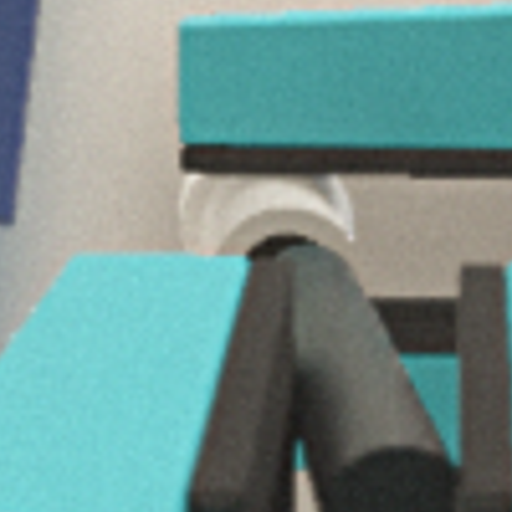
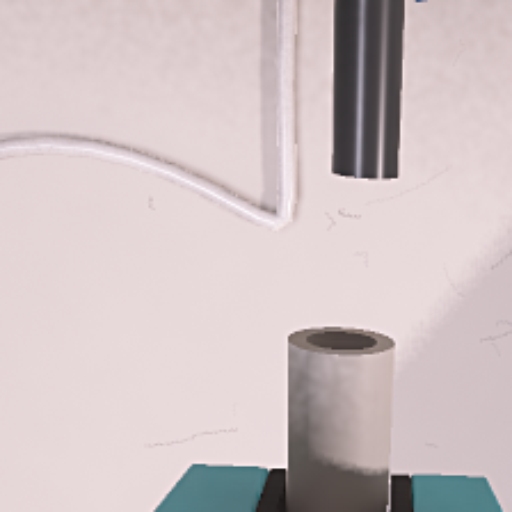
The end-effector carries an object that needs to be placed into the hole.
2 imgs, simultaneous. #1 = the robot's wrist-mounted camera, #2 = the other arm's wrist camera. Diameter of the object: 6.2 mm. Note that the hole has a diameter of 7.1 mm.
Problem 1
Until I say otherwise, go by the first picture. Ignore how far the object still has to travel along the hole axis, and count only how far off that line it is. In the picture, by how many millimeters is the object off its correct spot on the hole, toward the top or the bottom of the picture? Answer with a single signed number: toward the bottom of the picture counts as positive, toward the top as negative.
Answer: -1.8 mm
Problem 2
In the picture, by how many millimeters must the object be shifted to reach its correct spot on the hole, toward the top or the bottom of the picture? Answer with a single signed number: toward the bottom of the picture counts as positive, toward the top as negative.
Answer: +1.8 mm
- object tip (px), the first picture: (309, 293)
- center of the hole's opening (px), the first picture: (288, 283)
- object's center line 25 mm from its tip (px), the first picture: (339, 368)
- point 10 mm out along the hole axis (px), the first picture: (296, 306)
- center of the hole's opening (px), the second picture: (341, 340)
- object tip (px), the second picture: (365, 174)
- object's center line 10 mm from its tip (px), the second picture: (368, 58)
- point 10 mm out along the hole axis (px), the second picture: (344, 239)
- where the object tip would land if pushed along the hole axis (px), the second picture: (360, 342)
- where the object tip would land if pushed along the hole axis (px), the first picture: (295, 257)
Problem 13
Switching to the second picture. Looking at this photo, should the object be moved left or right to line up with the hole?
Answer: It should be moved left.
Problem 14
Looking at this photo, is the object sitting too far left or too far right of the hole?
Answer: It's sitting too far right.
